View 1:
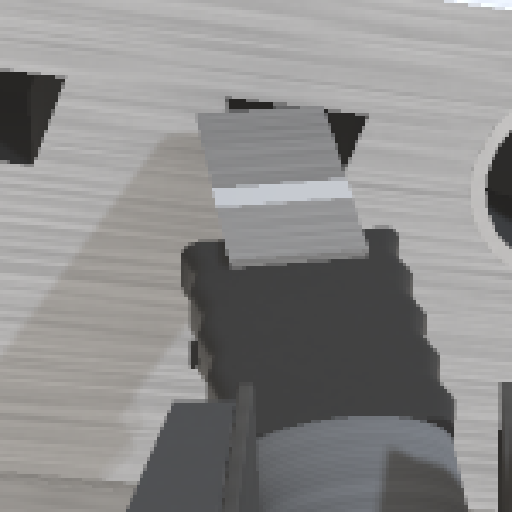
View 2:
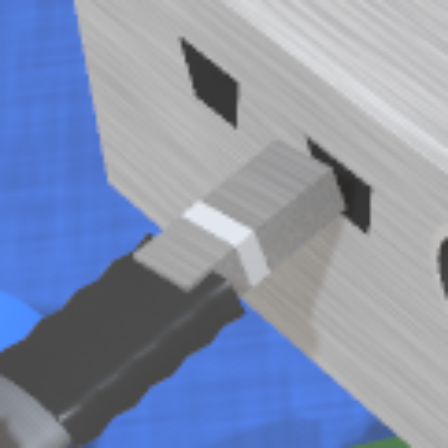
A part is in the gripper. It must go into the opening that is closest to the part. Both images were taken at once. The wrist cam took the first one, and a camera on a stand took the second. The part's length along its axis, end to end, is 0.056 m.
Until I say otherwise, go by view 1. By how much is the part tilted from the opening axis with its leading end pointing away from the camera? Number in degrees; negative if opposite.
-12
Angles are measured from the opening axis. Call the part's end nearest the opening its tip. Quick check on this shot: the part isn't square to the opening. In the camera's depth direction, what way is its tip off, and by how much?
Toward the camera, 12°
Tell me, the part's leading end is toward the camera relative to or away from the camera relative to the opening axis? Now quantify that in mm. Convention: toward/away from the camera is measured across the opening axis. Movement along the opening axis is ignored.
Toward, 1.8 mm
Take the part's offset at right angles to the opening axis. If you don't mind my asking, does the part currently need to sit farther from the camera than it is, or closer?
farther
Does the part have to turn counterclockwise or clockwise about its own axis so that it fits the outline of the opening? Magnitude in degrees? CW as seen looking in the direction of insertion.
Clockwise, 11°
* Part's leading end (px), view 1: [258, 141]
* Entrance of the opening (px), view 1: [290, 150]
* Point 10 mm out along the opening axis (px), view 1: [309, 204]
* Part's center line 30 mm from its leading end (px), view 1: [331, 412]
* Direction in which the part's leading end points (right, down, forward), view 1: [-0.21, -0.62, 0.75]
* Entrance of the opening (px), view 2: [341, 189]
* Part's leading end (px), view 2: [315, 175]
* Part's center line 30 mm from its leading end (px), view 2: [65, 380]
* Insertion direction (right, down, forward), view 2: [0.79, -0.42, 0.46]
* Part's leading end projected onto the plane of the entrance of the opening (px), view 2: [325, 170]
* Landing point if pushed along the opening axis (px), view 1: [257, 136]
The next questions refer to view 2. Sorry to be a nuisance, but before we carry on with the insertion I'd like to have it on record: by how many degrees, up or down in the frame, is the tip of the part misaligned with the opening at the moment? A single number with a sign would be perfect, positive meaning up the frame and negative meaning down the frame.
+11°
